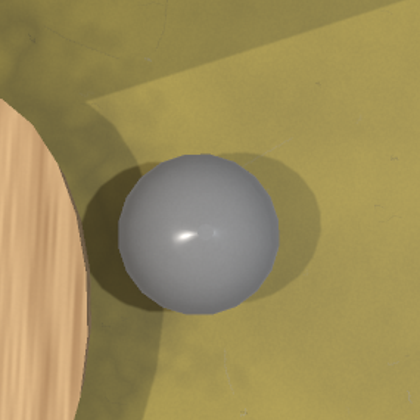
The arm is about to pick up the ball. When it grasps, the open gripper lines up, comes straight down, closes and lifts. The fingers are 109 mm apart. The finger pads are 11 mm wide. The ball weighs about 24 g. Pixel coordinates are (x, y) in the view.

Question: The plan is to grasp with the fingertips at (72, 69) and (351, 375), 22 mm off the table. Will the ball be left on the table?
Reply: No.
